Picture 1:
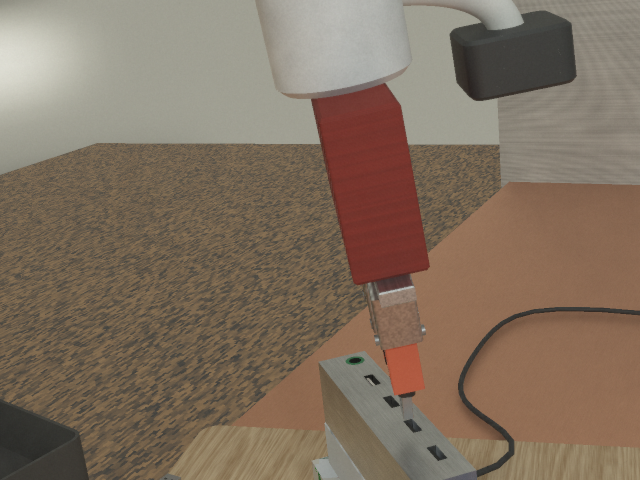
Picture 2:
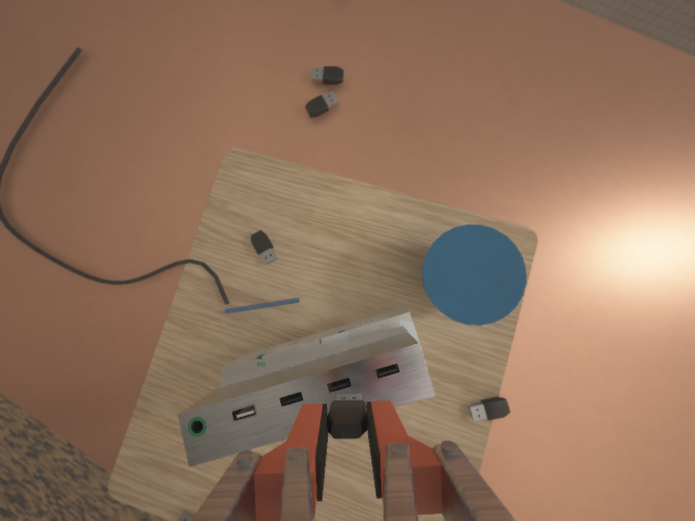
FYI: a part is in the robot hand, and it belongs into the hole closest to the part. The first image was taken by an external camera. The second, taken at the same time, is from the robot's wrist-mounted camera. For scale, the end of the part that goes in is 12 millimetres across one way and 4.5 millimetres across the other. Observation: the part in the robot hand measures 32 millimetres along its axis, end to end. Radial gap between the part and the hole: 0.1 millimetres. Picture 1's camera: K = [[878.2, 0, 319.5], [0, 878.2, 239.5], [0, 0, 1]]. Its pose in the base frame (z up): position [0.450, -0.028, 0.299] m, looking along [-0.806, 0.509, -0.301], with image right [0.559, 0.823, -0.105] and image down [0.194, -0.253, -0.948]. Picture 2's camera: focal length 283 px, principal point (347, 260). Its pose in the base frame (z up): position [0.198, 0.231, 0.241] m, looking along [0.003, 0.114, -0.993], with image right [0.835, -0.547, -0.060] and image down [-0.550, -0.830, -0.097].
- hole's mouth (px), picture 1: (412, 425)
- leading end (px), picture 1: (406, 412)
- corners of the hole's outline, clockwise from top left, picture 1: (403, 421), (412, 418), (422, 430), (413, 432)
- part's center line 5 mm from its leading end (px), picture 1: (406, 403)
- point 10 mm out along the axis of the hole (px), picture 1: (411, 406)
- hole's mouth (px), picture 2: (339, 385)
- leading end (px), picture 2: (349, 398)
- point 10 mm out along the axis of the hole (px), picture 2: (337, 392)
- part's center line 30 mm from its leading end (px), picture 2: (346, 428)
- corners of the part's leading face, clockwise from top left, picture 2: (336, 394), (361, 393), (361, 403), (337, 403)
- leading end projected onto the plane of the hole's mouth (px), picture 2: (350, 390)
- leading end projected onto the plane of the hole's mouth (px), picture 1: (408, 432)

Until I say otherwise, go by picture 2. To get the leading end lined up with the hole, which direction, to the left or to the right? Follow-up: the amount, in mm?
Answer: left, 6.3 mm

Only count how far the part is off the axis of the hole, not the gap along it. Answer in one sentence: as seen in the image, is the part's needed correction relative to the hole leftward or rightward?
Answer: Its needed correction is leftward.

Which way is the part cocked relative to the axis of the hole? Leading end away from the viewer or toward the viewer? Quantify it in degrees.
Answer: away, 0.6°

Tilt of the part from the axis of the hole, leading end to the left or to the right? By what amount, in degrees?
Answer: left, 1.2°

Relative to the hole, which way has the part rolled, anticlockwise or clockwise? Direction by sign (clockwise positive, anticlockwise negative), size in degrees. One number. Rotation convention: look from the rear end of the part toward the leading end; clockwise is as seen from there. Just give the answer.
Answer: +14.7

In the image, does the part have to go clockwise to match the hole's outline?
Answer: No.

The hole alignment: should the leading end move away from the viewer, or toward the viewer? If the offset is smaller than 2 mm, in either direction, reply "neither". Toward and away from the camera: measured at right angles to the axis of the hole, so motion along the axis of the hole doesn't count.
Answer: neither
